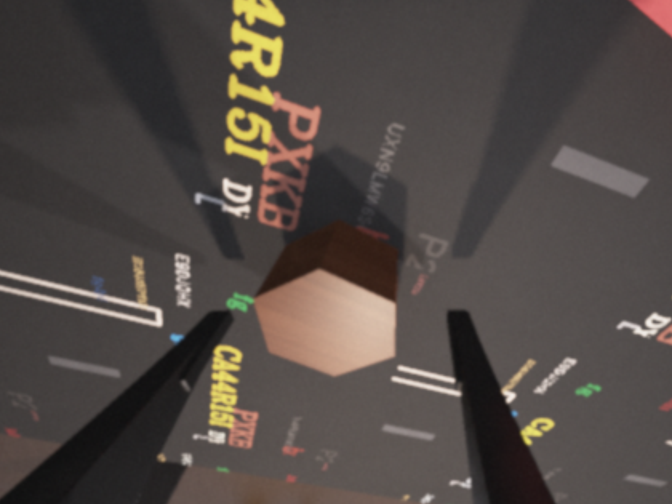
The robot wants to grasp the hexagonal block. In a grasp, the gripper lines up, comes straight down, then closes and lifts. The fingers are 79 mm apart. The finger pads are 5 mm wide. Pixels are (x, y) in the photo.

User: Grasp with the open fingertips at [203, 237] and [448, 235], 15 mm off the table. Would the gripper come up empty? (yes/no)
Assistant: yes
